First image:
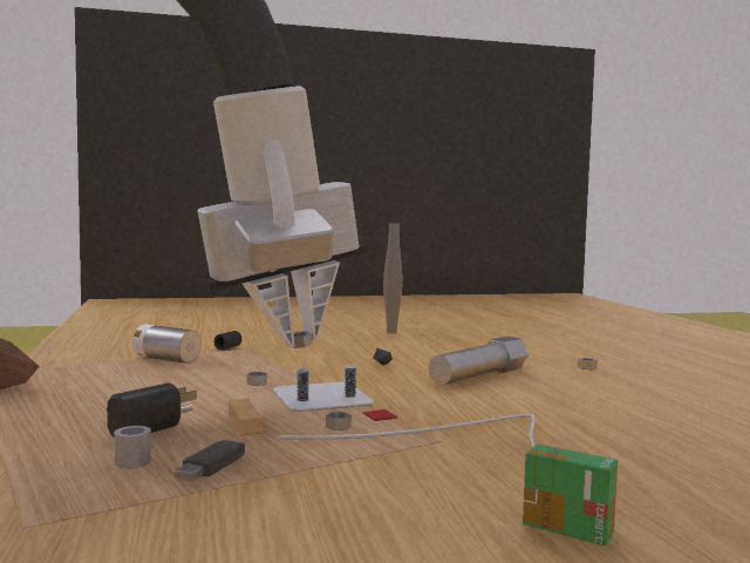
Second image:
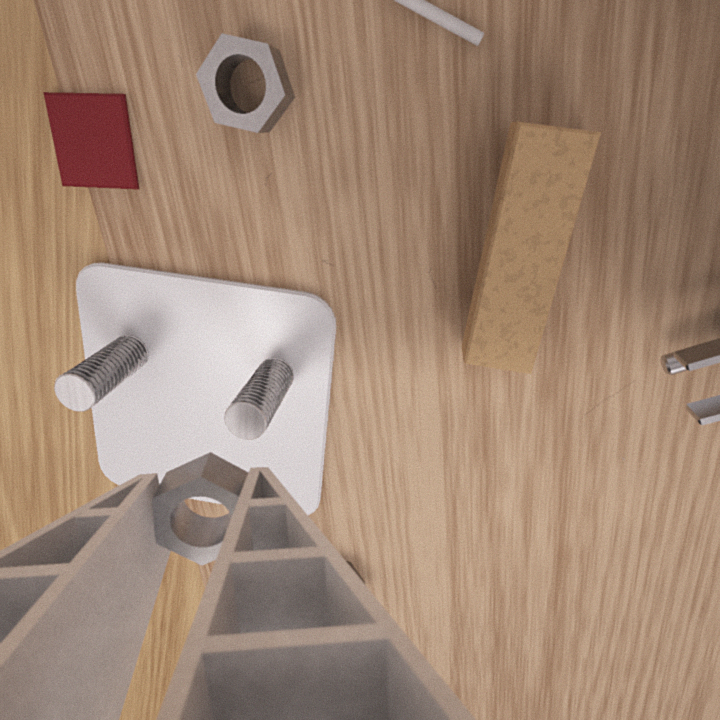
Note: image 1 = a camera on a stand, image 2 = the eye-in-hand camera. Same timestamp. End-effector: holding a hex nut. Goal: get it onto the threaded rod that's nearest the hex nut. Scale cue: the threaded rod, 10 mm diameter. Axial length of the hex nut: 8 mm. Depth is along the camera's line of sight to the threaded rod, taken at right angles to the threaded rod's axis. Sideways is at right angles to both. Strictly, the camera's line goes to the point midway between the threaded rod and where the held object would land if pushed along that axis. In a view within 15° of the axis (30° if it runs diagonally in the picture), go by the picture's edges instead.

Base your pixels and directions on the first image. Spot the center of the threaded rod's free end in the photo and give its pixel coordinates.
[302, 369]

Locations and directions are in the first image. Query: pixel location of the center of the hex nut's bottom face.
[301, 344]

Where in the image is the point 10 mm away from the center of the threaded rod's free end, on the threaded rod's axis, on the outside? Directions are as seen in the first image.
[303, 357]

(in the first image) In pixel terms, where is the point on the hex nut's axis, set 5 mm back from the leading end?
[300, 338]

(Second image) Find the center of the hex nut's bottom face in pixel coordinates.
[211, 494]

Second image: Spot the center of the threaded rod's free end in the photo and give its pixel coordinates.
[244, 422]

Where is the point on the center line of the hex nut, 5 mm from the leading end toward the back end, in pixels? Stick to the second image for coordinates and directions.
[205, 510]

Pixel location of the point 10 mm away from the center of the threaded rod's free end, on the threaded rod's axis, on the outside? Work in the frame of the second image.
[228, 447]

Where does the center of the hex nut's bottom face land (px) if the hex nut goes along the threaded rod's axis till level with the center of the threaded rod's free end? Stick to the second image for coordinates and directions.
[245, 438]

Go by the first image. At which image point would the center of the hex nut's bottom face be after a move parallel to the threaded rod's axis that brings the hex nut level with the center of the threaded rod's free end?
[301, 368]

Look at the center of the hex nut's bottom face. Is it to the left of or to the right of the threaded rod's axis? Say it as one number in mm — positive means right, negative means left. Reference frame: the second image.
2.1

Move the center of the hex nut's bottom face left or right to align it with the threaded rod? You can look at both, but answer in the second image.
left

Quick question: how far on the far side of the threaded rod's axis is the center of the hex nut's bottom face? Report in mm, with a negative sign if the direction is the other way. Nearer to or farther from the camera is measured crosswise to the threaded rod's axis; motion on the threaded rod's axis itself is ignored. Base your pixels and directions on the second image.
3.7

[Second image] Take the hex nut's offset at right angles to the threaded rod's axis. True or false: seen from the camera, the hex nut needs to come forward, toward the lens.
True

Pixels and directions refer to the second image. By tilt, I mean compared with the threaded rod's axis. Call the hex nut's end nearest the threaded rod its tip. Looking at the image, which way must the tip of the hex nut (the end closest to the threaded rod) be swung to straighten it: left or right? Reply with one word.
right

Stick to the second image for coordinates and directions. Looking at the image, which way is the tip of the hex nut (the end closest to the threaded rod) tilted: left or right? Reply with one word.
left

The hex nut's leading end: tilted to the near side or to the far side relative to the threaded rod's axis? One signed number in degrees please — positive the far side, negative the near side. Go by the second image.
10

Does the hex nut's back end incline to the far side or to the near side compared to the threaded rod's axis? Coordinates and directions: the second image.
near side
